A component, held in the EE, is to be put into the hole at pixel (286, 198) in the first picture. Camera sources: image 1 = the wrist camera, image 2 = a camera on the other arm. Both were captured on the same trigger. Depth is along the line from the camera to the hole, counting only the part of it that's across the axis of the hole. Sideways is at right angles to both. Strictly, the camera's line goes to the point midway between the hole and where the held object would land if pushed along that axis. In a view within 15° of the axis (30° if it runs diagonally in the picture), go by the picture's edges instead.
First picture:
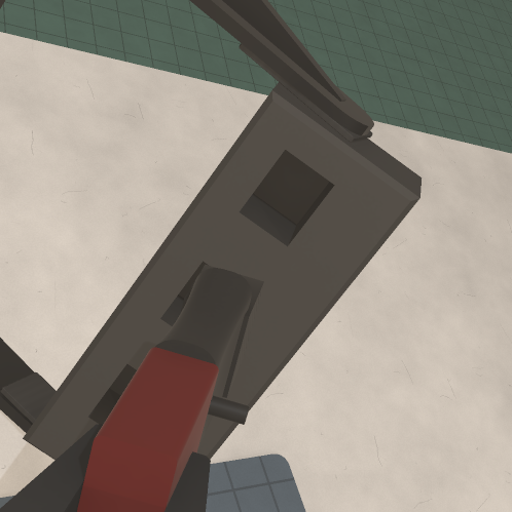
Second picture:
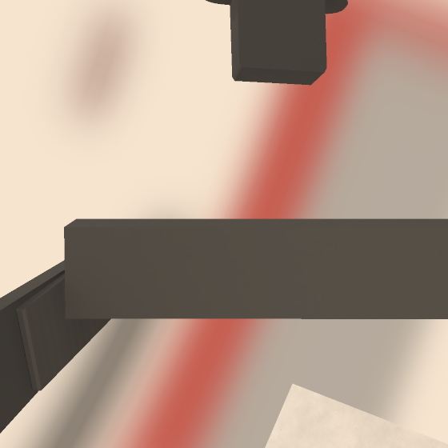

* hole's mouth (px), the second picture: (195, 219)
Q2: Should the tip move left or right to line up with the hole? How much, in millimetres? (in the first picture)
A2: 1 mm right
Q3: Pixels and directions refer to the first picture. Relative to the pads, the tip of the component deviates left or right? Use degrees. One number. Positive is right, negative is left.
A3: -1
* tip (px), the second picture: (278, 76)
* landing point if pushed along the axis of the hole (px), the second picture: (279, 219)
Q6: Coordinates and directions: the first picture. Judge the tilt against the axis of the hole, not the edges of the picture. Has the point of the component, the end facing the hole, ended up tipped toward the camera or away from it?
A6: Away from it
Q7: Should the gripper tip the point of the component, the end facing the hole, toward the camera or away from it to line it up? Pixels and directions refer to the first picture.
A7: Toward the camera
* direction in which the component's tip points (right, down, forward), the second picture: [0.03, 1.00, 0.03]
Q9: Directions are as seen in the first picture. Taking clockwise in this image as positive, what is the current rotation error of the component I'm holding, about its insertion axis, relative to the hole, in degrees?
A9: -20°
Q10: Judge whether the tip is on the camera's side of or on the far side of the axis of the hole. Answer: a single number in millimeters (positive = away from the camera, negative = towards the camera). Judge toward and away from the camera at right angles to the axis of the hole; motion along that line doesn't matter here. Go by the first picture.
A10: 15
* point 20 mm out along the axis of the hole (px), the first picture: (270, 231)
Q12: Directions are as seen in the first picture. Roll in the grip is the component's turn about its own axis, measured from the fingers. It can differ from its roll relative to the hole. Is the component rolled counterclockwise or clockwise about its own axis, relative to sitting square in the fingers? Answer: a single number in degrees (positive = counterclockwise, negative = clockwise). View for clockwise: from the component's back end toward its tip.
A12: 1
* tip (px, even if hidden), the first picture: (225, 309)
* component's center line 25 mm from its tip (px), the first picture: (195, 369)
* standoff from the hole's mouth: 26 mm
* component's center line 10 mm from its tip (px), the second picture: (276, 22)
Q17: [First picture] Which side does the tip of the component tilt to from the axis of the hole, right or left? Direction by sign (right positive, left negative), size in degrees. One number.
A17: 0
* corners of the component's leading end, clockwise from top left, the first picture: (207, 265), (263, 281), (243, 353), (188, 337)
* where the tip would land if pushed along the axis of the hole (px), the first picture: (251, 258)
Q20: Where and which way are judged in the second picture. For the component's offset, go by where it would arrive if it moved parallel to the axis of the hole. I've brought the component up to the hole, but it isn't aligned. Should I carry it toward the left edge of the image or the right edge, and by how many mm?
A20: The left edge, 15 mm
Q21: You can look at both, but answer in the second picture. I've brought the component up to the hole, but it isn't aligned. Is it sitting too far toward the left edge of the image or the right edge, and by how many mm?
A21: The right edge, 15 mm
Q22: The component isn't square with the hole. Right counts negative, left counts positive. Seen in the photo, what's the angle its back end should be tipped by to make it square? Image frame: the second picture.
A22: -2°
